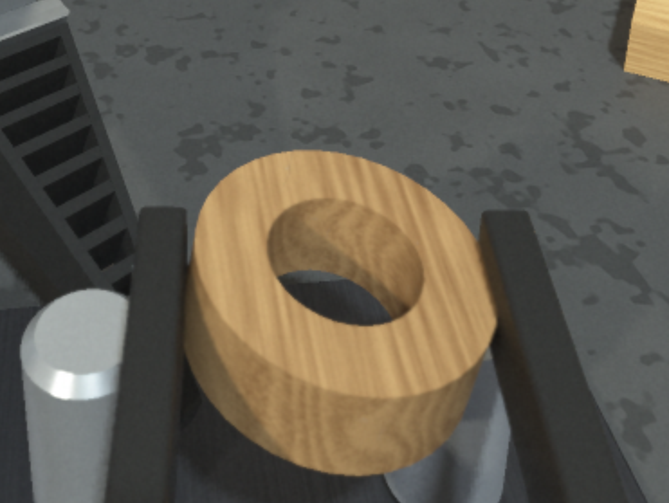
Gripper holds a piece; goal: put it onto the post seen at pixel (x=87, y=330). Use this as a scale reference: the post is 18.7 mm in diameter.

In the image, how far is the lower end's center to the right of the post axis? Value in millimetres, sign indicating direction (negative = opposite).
33
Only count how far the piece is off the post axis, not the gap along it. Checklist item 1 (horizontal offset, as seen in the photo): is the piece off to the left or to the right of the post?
Right
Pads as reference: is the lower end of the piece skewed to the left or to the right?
Left
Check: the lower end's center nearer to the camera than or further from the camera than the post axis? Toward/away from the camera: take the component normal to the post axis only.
Nearer
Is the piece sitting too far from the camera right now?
No
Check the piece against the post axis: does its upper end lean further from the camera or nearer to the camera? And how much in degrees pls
3 degrees nearer
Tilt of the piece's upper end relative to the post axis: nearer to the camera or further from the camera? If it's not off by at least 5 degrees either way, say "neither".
neither
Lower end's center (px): (325, 332)
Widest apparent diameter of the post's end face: 106 px
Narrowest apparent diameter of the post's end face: 83 px
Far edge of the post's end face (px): (92, 289)
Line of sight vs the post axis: 43 degrees
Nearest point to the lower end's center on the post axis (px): (85, 303)
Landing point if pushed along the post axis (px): (323, 359)
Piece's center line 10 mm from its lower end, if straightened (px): (327, 273)
